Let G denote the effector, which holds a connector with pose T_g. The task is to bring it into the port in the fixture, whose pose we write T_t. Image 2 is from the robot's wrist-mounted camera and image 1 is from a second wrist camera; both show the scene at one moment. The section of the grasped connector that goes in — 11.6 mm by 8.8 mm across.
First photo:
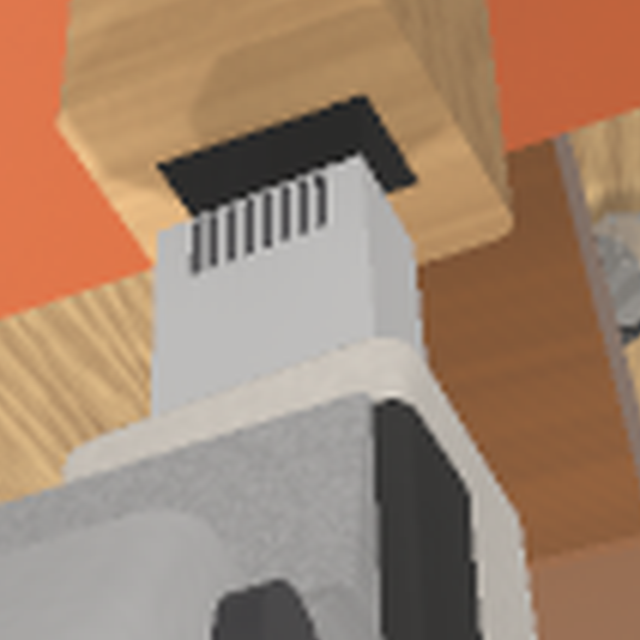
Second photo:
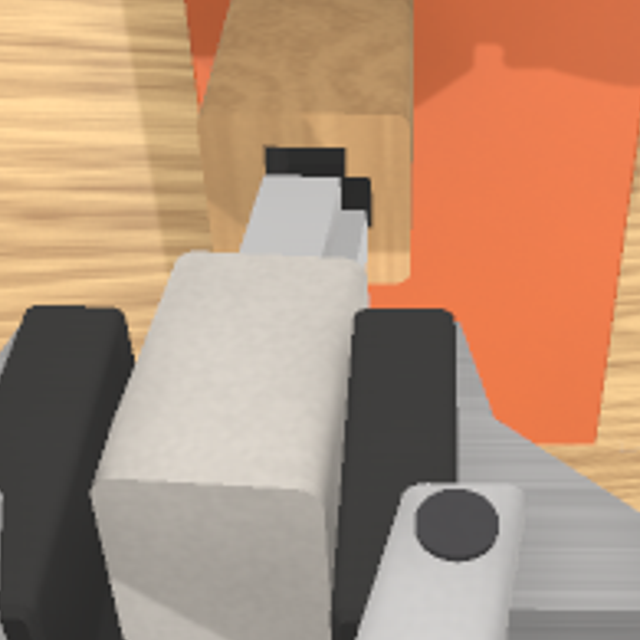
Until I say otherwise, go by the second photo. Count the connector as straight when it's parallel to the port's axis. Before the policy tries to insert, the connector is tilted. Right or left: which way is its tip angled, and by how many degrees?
Right, 4 degrees
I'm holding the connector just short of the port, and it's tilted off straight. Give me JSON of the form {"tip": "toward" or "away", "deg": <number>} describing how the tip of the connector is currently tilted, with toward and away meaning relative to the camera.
{"tip": "away", "deg": 2}
